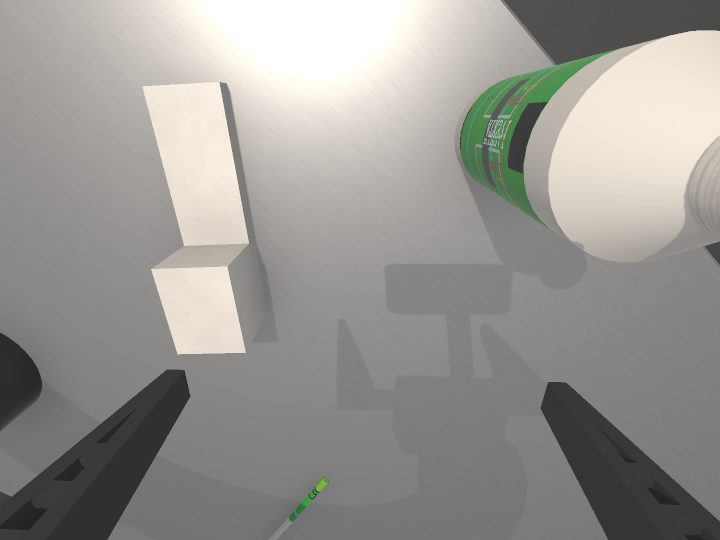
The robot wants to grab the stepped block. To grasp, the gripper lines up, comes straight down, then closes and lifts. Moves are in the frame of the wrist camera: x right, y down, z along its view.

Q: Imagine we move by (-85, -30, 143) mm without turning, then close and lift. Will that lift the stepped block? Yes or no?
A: Yes

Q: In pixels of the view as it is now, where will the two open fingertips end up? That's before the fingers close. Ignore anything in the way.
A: (163, 268) and (300, 272)

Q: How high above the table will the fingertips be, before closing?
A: 26 mm

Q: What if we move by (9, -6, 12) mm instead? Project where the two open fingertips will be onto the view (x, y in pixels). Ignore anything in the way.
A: (237, 349) and (554, 359)

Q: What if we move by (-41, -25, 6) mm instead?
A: (47, 287) and (379, 296)
